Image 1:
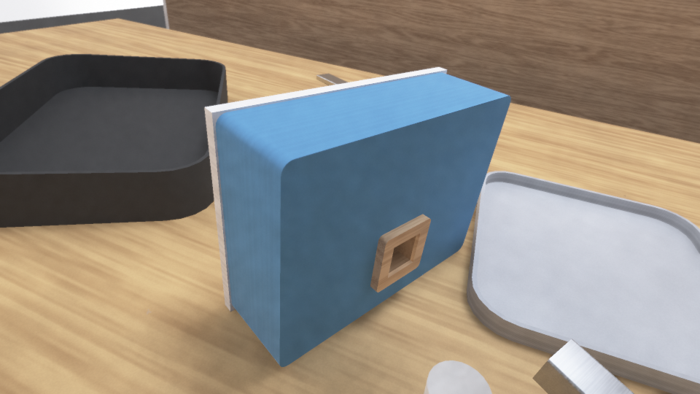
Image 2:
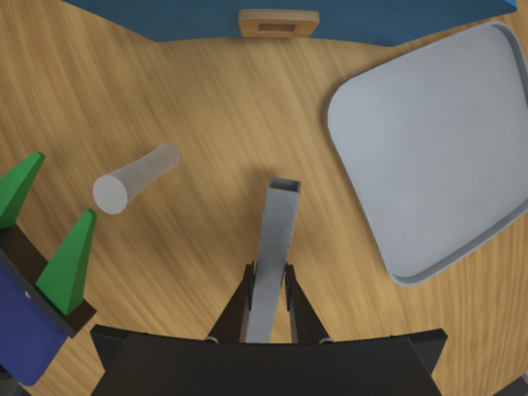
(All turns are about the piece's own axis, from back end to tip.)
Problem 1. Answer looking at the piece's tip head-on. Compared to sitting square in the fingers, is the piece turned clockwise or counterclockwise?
clockwise
